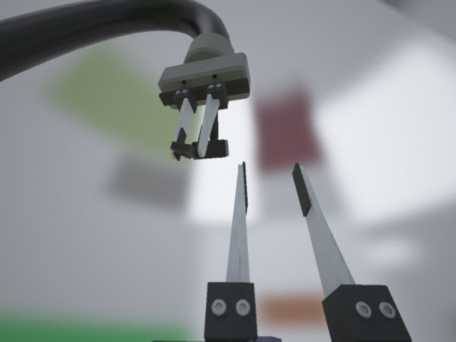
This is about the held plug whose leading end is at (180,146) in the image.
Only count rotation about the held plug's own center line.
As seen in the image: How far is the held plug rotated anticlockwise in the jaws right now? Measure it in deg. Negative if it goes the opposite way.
-16.6
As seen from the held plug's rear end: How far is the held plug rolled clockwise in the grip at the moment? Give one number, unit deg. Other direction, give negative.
-16.6
